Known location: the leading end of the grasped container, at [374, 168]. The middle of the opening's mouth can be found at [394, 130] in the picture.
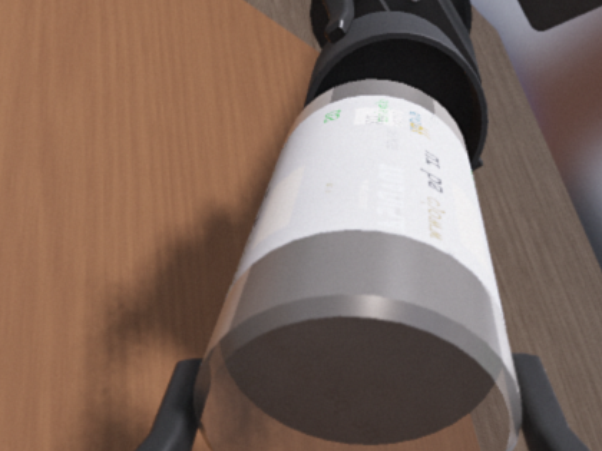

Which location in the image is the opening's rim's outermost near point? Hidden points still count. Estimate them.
[382, 40]
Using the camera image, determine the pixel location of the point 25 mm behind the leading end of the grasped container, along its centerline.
[370, 214]
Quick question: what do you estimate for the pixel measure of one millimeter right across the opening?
3.2
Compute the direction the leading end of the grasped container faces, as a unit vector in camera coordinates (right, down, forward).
[0.06, -0.58, 0.82]
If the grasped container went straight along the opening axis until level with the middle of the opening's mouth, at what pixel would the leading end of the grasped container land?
[371, 135]
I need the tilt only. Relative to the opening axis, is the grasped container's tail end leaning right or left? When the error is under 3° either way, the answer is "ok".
left
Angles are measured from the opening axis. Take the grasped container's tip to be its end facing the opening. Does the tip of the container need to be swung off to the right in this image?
No.
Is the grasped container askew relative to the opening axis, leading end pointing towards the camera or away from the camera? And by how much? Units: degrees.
4° towards
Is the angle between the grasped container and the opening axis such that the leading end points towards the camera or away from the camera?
towards
